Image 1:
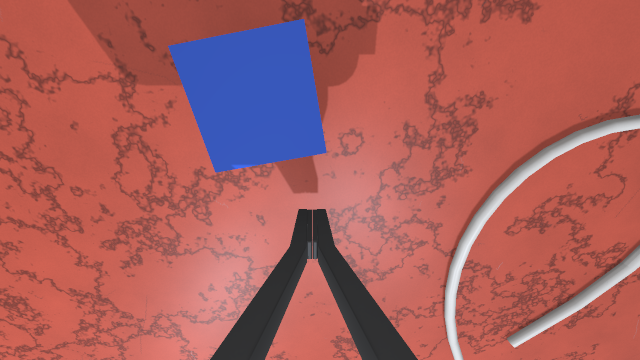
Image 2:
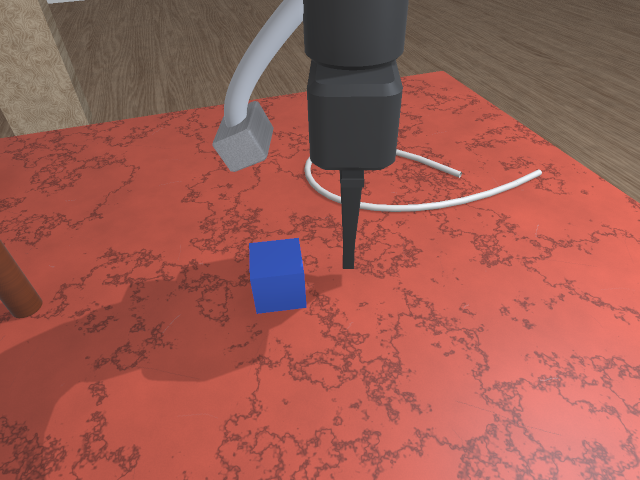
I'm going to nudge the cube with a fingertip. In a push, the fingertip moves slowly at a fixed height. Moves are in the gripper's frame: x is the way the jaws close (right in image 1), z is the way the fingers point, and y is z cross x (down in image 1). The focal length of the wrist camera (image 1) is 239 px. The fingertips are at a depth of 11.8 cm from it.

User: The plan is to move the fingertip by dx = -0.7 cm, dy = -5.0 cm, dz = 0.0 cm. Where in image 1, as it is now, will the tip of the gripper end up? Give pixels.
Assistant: [294, 111]

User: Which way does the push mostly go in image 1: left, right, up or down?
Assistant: up

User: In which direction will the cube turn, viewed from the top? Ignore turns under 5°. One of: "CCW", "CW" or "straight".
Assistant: CCW

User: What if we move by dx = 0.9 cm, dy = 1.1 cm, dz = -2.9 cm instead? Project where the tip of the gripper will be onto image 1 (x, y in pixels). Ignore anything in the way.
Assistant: [334, 279]

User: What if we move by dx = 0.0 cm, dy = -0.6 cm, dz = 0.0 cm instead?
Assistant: [312, 206]

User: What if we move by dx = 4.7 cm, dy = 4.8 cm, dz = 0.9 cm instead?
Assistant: [389, 275]

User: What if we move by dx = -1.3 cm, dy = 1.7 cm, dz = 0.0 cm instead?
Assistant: [287, 244]
